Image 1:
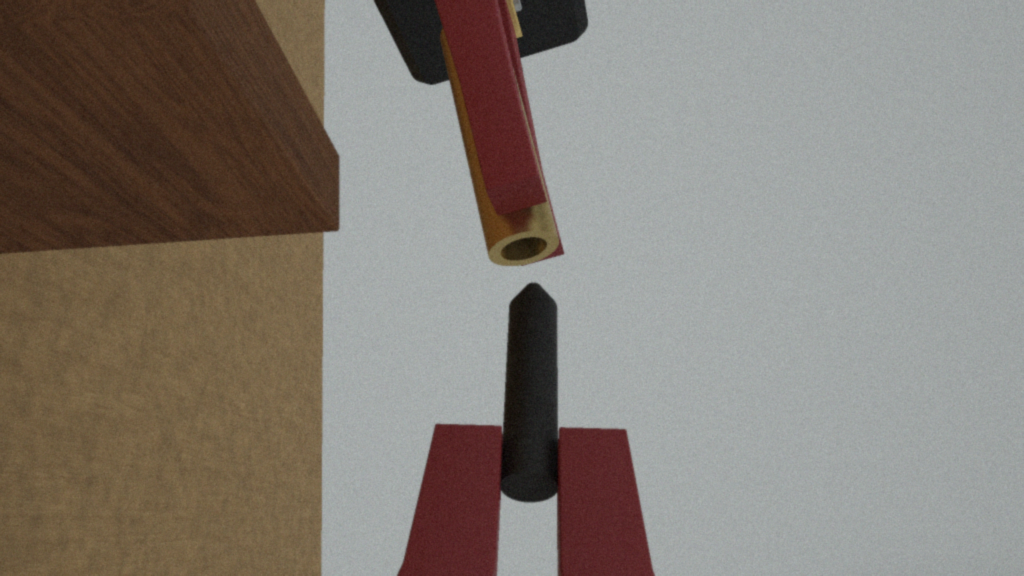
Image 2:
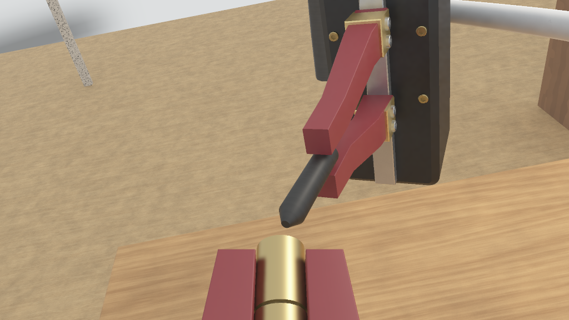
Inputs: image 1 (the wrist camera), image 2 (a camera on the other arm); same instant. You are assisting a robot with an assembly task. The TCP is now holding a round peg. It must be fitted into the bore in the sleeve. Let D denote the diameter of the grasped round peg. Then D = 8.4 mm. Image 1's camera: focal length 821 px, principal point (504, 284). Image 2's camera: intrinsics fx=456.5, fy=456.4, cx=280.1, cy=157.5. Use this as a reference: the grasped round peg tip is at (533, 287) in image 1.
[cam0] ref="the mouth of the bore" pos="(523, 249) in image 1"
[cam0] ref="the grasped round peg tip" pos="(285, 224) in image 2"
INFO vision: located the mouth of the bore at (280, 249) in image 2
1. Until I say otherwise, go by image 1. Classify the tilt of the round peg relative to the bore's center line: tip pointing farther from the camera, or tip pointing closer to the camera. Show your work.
If it were straight, the round peg would be seen about 67° from end-on
It's seen about 46° from end-on
Its rear end leans 67 - 46 = 21° closer to the camera, so its tip points farther from the camera
Answer: farther
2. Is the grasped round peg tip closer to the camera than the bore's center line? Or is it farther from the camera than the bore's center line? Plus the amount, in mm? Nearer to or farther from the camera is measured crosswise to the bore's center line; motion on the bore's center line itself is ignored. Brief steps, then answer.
Image 1: tip at (533, 287), bore at (523, 249)
Image 2: tip at (285, 224), bore at (280, 249)
Let g be the gap along the axis, d the offset away from image 1's camera, and s the offset to the right in image 1
s ≈ 0.1 mm
In image 1 it looks 7.0 mm out along the axis: 0.9 g + 0.44 d = 7.0
In image 2 it looks 1.4 mm across the axis (right is positive): -1.0 d - 0.08 s = 1.4
Solving: g = 8.5 mm, d = -1.4 mm
Answer: 1.4 mm closer
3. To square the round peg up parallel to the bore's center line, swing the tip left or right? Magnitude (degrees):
11 degrees left
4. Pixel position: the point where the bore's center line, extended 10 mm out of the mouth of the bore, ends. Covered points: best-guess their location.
(535, 298)
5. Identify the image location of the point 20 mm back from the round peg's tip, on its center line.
(531, 376)
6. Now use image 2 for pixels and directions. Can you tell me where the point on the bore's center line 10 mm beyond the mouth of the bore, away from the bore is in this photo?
(280, 220)
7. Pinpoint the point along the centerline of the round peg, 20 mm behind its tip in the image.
(308, 185)
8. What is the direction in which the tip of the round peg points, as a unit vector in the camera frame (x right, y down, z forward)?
[-0.38, 0.52, -0.76]
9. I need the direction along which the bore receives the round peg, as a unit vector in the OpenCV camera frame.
[0.00, 0.69, -0.72]
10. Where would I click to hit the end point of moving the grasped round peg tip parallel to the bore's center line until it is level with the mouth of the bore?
(285, 248)
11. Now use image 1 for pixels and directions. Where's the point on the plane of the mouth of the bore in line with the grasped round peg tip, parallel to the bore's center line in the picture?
(523, 245)
